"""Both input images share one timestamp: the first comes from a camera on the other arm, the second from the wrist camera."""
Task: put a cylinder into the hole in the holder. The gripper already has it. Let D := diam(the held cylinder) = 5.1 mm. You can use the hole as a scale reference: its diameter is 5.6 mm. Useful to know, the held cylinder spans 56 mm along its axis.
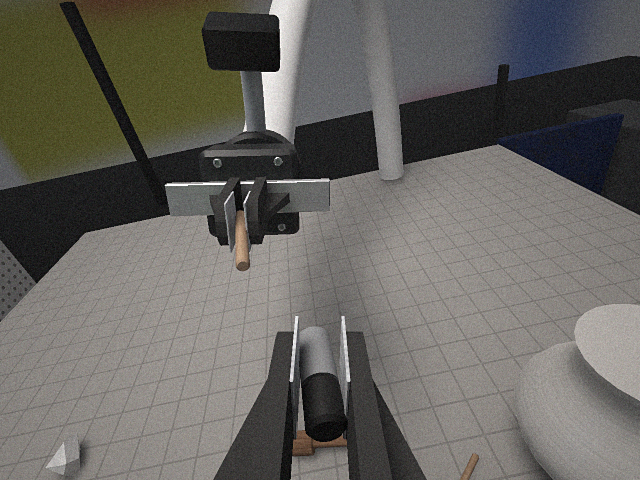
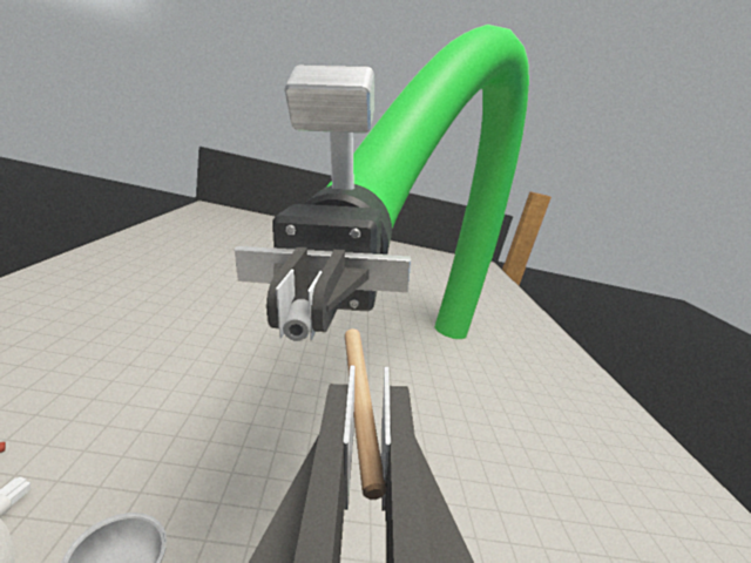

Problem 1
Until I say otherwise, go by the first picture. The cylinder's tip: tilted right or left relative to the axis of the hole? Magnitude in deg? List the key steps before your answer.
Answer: Tip at (242, 265)
50 mm back along its center line: (240, 218)
If it were straight, that would be at (250, 208)
The difference has a component of 9.9 px left
At about 2.09 px/mm, that's 9.9 / 2.09 = 4.7 mm
Its rear end leans asin(4.7 / 50) = 5° that way, so its tip points right
Answer: right, 5°

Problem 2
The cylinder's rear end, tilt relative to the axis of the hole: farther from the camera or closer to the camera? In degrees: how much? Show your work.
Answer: Tip at (242, 265)
50 mm back along its center line: (240, 218)
If it were straight, that would be at (250, 208)
The difference has a component of 9.0 px farther from the camera
At about 1.87 px/mm, that's 9.0 / 1.87 = 4.8 mm
Its rear end leans asin(4.8 / 50) = 6° that way, so its tip points closer to the camera
Answer: farther, 6°

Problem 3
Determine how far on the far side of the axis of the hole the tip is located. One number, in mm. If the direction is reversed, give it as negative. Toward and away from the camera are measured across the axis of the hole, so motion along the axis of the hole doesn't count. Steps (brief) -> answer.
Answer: The first picture: tip at (242, 265), hole at (313, 337)
The second picture: tip at (351, 334), hole at (296, 330)
Let g be the gap along the axis, d the offset away from the first picture's camera, and s the offset to the right in the first picture
s ≈ -22.8 mm
In the first picture it looks 28.3 mm out along the axis: 0.72 g - 0.69 d - 0.1 s = 28.3
In the second picture it looks -3.4 mm out along the axis: 0.51 g + 0.81 d + 0.28 s = -3.4
Solving: g = 24.7 mm, d = -11.9 mm
Answer: -11.9

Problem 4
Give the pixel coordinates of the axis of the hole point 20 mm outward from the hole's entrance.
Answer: (307, 298)

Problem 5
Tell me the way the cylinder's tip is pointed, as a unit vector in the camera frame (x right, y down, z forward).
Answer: [0.23, 0.40, -0.89]

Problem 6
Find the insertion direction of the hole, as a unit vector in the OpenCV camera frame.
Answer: [0.13, 0.49, -0.86]

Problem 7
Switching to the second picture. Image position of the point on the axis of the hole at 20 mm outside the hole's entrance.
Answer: (287, 359)

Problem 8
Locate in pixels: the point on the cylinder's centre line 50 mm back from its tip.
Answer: (371, 469)

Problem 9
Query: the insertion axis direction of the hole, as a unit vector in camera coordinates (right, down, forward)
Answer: [-0.04, -0.39, 0.92]

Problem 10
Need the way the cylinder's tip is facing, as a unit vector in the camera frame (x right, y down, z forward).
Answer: [-0.14, -0.47, 0.87]

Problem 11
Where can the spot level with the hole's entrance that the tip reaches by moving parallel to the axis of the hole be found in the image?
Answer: (352, 301)

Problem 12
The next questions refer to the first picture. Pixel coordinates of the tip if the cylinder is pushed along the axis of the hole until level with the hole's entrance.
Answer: (236, 312)

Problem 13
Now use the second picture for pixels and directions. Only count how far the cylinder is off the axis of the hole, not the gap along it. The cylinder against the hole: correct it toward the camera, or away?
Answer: away

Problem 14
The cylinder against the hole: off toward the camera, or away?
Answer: toward the camera
